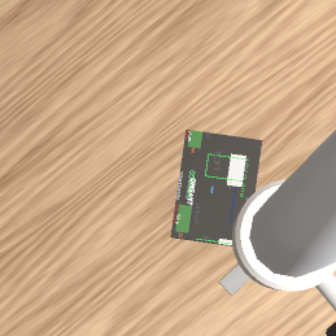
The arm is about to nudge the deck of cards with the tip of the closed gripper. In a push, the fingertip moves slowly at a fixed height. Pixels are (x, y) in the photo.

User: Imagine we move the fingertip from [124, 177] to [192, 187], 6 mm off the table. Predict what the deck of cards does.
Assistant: It slides along with almost no turn.
